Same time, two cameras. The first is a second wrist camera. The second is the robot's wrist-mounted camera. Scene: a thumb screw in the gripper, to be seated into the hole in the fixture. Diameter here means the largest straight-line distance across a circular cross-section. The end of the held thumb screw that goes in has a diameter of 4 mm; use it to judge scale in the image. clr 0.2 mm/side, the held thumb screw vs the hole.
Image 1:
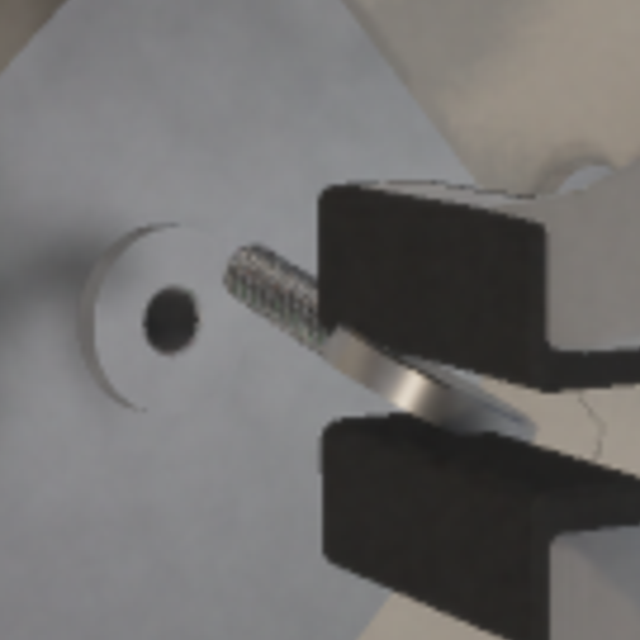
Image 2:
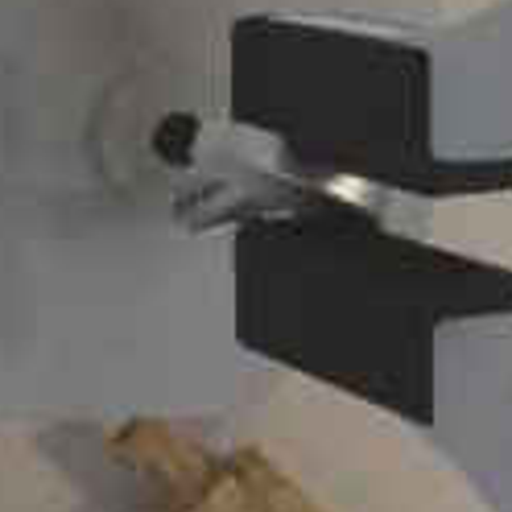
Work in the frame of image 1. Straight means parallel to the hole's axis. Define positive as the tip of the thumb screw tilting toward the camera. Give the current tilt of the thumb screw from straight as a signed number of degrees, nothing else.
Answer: -2.6
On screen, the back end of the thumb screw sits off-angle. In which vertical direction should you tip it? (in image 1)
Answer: Up
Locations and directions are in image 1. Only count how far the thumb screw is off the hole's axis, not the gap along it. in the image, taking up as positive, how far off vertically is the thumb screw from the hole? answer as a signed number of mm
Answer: +4.0 mm
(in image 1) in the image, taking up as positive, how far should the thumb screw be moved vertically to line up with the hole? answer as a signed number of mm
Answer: -4.0 mm
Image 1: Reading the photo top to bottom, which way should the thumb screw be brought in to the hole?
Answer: Toward the bottom
